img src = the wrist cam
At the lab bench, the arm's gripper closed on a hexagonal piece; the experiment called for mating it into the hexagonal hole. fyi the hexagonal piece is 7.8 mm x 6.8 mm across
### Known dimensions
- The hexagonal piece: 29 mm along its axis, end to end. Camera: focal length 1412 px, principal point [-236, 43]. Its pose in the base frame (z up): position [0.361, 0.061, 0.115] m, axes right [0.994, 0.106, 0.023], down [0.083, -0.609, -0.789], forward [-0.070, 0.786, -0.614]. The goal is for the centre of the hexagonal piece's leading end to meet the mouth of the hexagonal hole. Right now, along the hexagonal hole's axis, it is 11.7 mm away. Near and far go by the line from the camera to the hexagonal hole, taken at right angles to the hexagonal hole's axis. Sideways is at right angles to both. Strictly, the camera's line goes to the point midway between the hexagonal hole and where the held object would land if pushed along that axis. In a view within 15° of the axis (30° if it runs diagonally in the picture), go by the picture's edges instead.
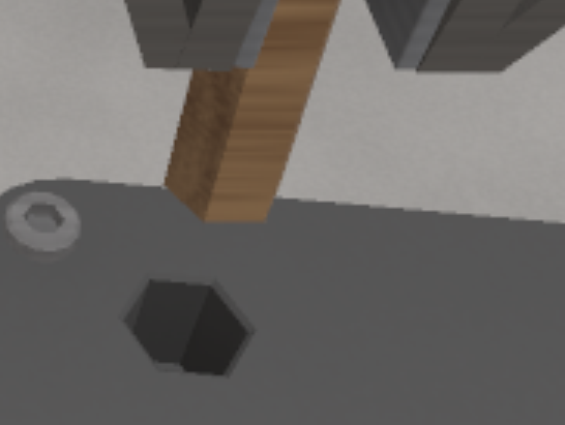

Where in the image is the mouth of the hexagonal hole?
[186, 323]
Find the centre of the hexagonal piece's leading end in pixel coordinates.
[221, 184]
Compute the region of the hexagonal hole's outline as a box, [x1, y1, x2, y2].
[127, 277, 246, 371]
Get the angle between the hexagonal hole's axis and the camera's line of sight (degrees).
37 degrees
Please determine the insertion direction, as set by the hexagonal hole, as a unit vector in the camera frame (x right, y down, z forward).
[-0.01, 0.71, 0.71]
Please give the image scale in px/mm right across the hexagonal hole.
14.8
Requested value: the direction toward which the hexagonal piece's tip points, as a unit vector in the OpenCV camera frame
[0.01, 0.76, 0.65]
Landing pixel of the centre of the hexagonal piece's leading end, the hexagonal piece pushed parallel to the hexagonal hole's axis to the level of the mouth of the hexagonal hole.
[183, 286]
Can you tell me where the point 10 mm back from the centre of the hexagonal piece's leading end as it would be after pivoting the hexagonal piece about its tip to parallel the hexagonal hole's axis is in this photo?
[259, 82]
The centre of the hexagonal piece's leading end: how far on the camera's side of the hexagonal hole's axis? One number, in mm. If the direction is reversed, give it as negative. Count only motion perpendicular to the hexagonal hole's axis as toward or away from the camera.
-2.9
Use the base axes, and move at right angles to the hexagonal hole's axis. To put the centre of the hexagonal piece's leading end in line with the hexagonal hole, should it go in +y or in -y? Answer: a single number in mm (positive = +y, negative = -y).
-3.1
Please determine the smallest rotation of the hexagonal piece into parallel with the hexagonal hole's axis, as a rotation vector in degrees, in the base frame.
[4, 1, 0]
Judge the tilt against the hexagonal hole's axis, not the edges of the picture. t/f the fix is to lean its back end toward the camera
true
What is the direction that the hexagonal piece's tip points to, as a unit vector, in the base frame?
[0.03, 0.05, -1.00]
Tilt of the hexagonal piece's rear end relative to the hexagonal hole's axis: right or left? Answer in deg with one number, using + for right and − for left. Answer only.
-3
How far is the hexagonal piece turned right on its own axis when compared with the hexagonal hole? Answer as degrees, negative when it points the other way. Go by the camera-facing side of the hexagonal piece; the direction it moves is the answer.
+6
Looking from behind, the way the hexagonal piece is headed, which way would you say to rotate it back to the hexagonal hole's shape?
Clockwise.
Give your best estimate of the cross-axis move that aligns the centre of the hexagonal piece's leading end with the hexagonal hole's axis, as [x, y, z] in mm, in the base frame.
[-0.1, -3.1, -0.4]
